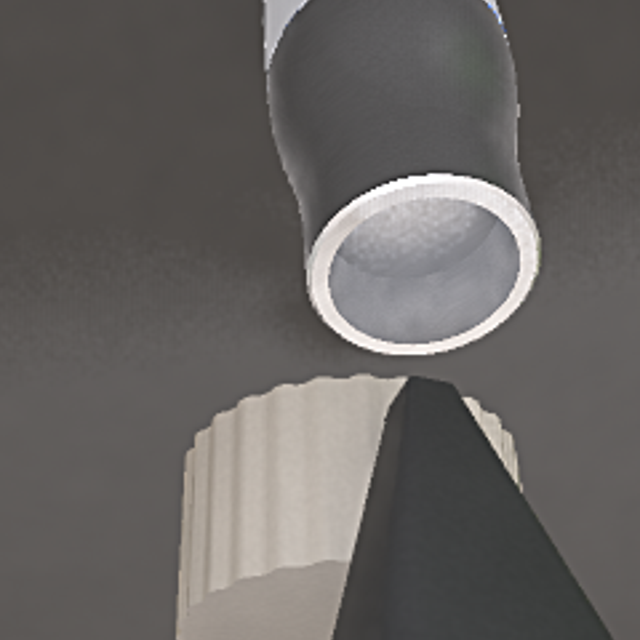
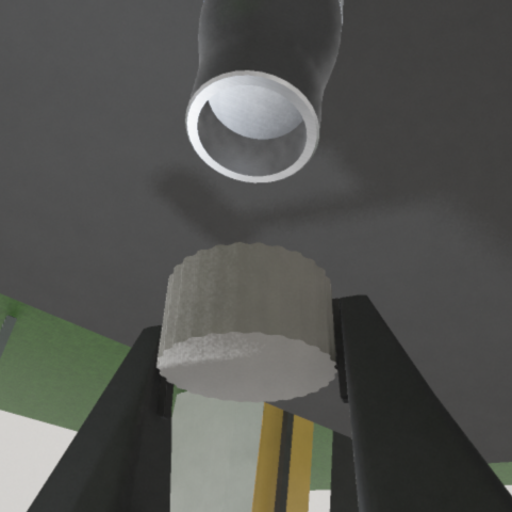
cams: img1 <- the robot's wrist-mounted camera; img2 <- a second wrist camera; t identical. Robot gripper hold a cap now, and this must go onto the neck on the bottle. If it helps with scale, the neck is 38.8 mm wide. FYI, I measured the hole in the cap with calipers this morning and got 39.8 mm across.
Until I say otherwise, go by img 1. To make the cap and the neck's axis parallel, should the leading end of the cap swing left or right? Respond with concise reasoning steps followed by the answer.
Leading end at (350, 474)
10 mm back along its center line: (353, 540)
If it were straight, that would be at (356, 536)
The difference has a component of 4.2 px left
At about 7.77 px/mm, that's 4.2 / 7.77 = 0.5 mm
Its tail end leans asin(0.5 / 10) = 3° that way, so its leading end points right
Final answer: Left

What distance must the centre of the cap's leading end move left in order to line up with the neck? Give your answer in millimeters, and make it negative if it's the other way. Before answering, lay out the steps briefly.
Leading end at (350, 474), neck at (424, 277)
Gap along the axis ≈ 42.9 mm
Pushed straight on, it lands at (328, 257)
Its miss has a component of 92.3 px left
Scale that way ≈ 6.18 px/mm
Offset = 92.3 / 6.18 = 14.9 mm
Final answer: -14.9

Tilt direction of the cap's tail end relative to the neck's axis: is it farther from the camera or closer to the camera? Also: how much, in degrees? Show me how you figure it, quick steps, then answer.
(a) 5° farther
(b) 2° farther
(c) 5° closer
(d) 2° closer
If it were straight, the cap would be seen about 54° from end-on
It's seen about 59° from end-on
Its tail end leans 59 - 54 = 5° farther from the camera, so its leading end points closer to the camera
Final answer: a

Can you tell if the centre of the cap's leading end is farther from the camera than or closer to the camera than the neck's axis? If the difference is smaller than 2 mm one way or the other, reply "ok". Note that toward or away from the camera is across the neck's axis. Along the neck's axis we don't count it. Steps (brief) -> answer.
Img 1: leading end at (350, 474), neck at (424, 277)
Img 2: leading end at (249, 293), neck at (251, 135)
Let g be the gap along the axis, d the offset away from img 1's camera, and s the offset to the right in img 1
s ≈ -14.9 mm
In img 1 it looks 23.3 mm out along the axis: 0.69 g + 0.73 d + 0.05 s = 23.3
In img 2 it looks 39.4 mm out along the axis: 0.65 g - 0.6 d - 0.47 s = 39.4
Solving: g = 42.9 mm, d = -7.6 mm
Final answer: Closer
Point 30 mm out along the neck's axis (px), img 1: (450, 417)
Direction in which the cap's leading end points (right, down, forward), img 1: [-0.03, -0.87, 0.50]
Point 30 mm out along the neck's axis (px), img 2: (236, 215)
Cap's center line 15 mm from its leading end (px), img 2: (247, 342)
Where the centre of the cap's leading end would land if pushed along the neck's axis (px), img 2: (266, 177)
